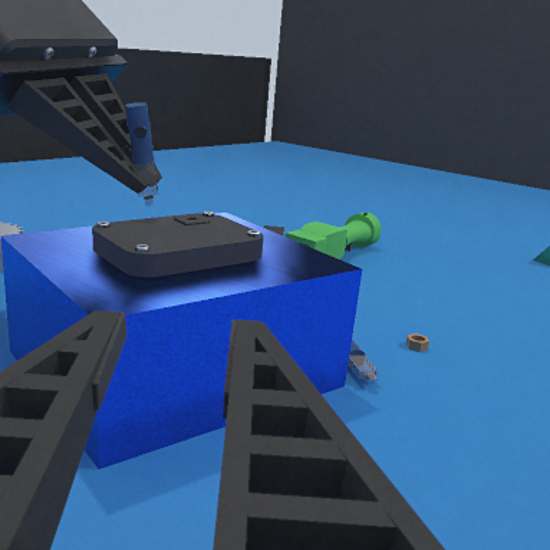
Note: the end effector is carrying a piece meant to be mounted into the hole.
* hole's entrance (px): [191, 218]
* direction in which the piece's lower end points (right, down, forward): [0.06, 0.87, 0.48]
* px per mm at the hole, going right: 2.4
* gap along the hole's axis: 1.0 mm
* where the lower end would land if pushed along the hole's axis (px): [149, 207]
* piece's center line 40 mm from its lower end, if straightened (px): [150, 112]

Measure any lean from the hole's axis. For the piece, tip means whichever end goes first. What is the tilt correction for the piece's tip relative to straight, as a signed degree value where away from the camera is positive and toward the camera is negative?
-6°

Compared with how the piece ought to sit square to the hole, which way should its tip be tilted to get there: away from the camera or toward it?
Toward it

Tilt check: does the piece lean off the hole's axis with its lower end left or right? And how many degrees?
right, 8°

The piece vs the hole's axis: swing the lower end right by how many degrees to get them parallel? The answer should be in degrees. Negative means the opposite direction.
-8

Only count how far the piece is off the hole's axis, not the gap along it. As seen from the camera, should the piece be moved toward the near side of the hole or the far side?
near

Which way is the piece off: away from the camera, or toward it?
away

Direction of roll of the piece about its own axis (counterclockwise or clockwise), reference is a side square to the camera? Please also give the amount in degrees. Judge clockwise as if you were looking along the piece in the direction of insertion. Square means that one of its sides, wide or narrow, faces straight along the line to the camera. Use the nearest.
Can't tell exactly from this view: somewhere between 47° clockwise and 22° counterclockwise. A closer look or another angle would help.

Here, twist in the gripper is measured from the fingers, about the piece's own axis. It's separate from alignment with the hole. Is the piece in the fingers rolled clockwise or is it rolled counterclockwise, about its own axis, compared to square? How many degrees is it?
Can't tell exactly from this view: somewhere between 21° counterclockwise and 90° counterclockwise. A closer look or another angle would help.

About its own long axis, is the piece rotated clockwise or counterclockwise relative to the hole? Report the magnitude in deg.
Unclear from this view: somewhere between 40° clockwise and 29° counterclockwise. A closer look or another angle would help.
